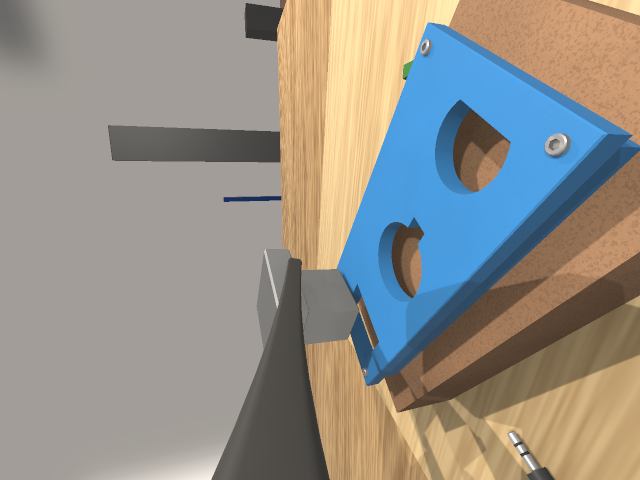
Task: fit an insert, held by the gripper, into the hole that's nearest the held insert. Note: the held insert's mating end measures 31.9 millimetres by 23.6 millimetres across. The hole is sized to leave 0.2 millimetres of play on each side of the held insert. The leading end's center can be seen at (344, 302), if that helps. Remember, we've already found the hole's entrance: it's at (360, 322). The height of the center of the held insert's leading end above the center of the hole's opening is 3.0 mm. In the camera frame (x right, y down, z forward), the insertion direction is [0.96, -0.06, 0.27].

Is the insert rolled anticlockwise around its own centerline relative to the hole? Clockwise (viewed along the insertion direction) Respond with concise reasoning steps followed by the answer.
Across its leading end, its midline runs from (336, 284) to (354, 323)
Matched to the hole, that would run from (337, 281) to (352, 326)
So it's rolled about 13° anticlockwise
So: Yes
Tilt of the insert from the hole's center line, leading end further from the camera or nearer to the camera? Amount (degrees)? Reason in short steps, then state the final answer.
If it were straight, the insert would be seen about 70° from end-on
It's seen about 65° from end-on
Its rear end leans 70 - 65 = 5° nearer to the camera, so its leading end points further from the camera
So: Further, 5°
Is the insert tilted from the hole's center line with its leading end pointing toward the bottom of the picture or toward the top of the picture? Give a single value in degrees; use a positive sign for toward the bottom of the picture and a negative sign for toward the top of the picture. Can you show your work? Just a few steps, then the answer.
Leading end at (344, 302)
30 mm back along its center line: (294, 306)
If it were straight, that would be at (293, 309)
The difference has a component of 2.2 px toward the top of the picture
At about 1.89 px/mm, that's 2.2 / 1.89 = 1.2 mm
Its rear end leans asin(1.2 / 30) = 2° that way, so its leading end points toward the bottom of the picture
So: 2
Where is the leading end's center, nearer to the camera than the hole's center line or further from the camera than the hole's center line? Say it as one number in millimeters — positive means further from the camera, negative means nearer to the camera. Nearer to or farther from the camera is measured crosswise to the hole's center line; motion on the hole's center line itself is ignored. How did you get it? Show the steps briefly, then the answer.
Leading end at (344, 302), hole at (360, 322)
Gap along the axis ≈ 3.0 mm
Pushed straight in, it lands at (349, 302)
Its miss has a component of 8.2 px further from the camera
Scale that way ≈ 0.68 px/mm
Offset = 8.2 / 0.68 = 12.1 mm
So: 12.1
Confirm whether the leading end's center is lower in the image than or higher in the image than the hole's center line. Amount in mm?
Higher, 11.2 mm
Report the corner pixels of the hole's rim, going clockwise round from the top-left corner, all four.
(357, 283), (379, 342), (364, 361), (346, 306)
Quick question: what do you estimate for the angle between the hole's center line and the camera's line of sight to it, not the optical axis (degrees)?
67°
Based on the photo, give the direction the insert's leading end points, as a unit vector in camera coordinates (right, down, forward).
[0.94, 0.01, 0.33]
